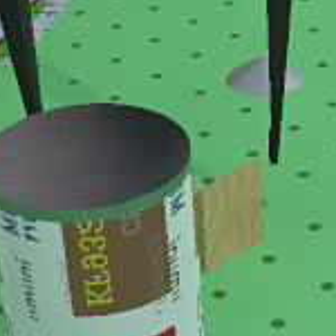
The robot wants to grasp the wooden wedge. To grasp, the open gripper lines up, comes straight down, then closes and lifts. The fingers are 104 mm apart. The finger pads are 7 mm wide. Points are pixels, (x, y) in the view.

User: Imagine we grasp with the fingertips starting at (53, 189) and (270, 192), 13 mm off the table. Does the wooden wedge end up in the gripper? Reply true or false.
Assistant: false
